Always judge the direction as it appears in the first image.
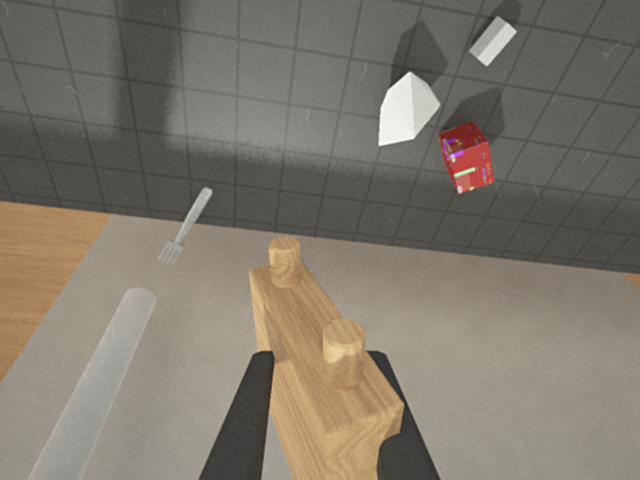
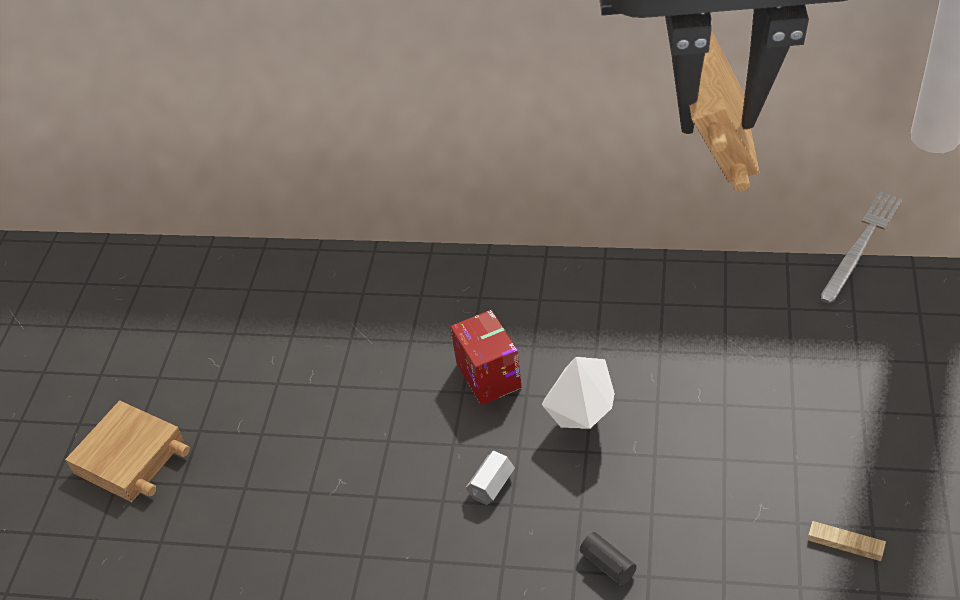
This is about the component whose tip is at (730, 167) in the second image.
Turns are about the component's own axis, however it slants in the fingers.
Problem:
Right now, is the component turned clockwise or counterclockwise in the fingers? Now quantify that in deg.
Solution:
23 degrees counterclockwise
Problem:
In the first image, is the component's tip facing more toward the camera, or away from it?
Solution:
Toward
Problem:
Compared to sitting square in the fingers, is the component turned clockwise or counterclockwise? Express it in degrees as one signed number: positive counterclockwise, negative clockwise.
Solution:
23
